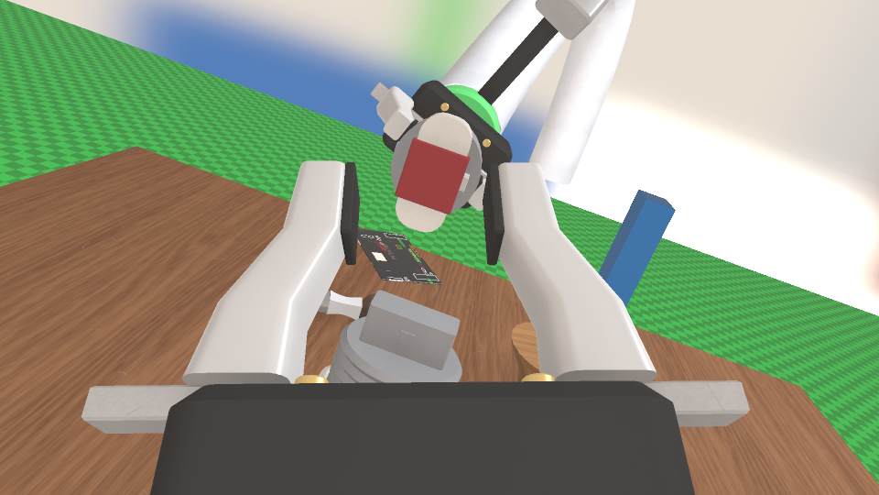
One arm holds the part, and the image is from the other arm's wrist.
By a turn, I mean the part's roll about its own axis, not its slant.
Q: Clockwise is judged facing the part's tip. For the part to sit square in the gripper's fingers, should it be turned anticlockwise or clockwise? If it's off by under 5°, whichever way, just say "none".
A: Clockwise
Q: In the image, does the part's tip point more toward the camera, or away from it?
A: Toward
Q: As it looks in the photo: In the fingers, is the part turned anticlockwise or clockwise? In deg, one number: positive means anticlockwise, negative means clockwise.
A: 20.9
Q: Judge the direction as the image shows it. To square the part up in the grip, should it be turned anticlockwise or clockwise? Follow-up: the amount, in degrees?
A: 20.9° clockwise
